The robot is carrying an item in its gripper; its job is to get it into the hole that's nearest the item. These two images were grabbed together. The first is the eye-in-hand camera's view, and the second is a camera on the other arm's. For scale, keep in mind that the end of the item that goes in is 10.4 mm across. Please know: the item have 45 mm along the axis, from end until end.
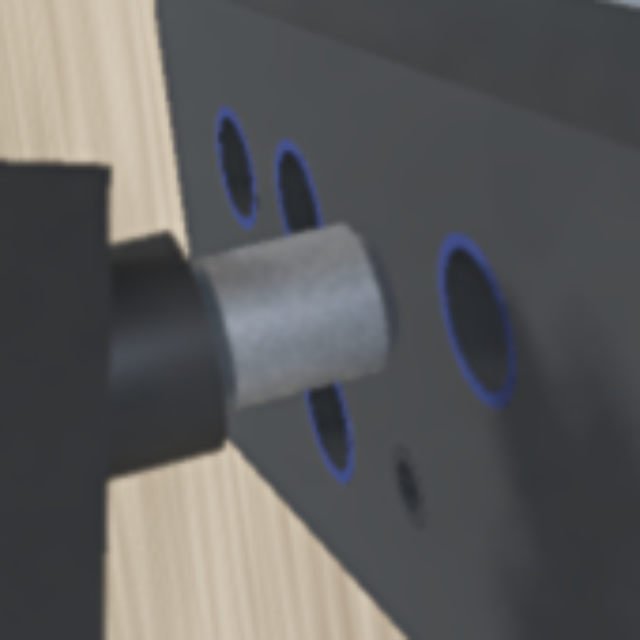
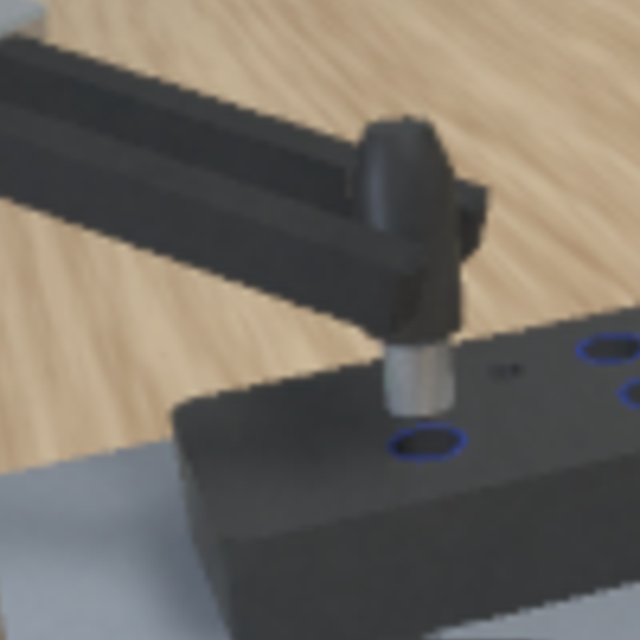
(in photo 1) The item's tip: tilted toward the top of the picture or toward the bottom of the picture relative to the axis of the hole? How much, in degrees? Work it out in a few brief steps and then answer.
Tip at x=379, y=291
10 mm back along its center line: x=246, y=325
If it were straight, that would be at x=246, y=320
The difference has a component of 4.4 px toward the bottom of the picture
At about 14.88 px/mm, that's 4.4 / 14.88 = 0.3 mm
Its tail end leans asin(0.3 / 10) = 2° that way, so its tip points toward the top of the picture
Answer: 2° up
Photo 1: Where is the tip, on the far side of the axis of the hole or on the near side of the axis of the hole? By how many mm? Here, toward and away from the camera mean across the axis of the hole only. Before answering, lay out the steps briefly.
Photo 1: tip at x=379, y=291, hole at x=475, y=319
Photo 2: tip at x=421, y=412, hole at x=427, y=443
Let g be the gap along the axis, d the offset away from photo 1's camera, and s the offset downward in photo 1
s ≈ -3.3 mm
In photo 1 it looks 6.1 mm out along the axis: 0.93 g + 0.36 d = 6.1
In photo 2 it looks -0.3 mm across the axis (right is positive): 0.84 d - 0.54 s = -0.3
Solving: g = 7.5 mm, d = -2.5 mm
Answer: 2.5 mm to the near side
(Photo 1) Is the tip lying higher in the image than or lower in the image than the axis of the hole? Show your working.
Tip at x=379, y=291, hole at x=475, y=319
Gap along the axis ≈ 7.5 mm
Pushed straight in, it lands at x=475, y=270
Its miss has a component of 48.0 px toward the top of the picture
Scale that way ≈ 14.45 px/mm
Offset = 48.0 / 14.45 = 3.3 mm
Answer: higher
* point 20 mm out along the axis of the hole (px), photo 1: x=215, y=378
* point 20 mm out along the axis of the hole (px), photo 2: x=414, y=325
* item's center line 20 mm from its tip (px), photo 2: x=411, y=288
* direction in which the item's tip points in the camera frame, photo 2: [0.06, 0.92, 0.38]
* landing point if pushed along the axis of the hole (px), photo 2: x=426, y=455
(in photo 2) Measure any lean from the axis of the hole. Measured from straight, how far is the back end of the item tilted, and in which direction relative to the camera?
3°, away from the camera
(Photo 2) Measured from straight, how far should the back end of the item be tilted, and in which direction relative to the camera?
3°, toward the camera
